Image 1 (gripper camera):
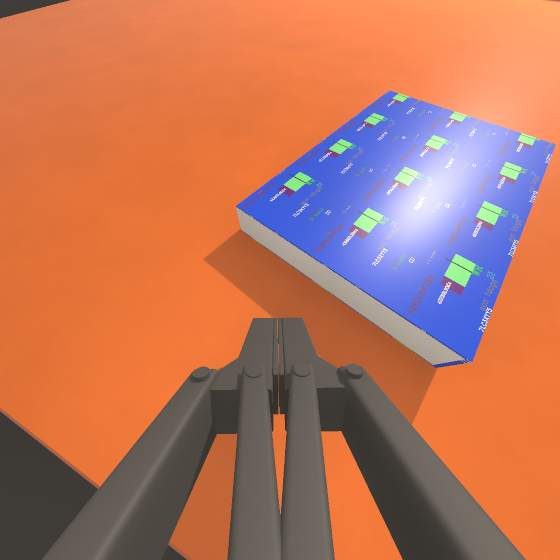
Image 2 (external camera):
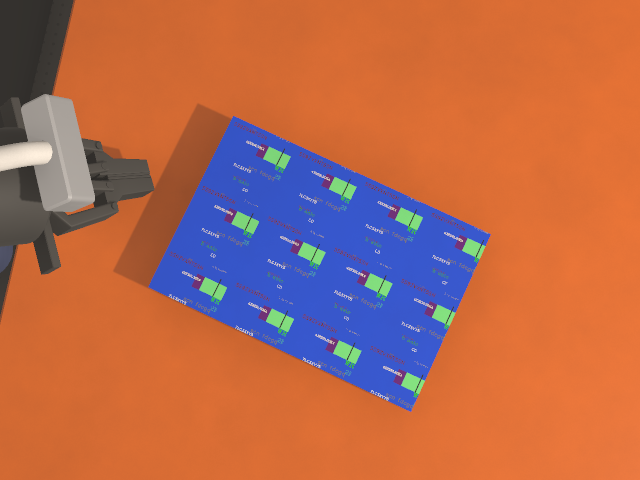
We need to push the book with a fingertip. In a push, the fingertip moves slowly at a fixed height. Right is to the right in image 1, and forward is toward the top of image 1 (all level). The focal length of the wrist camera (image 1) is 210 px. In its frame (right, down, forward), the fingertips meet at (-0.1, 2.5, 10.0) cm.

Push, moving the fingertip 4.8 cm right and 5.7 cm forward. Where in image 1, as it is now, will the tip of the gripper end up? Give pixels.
(358, 238)

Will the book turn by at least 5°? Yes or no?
No
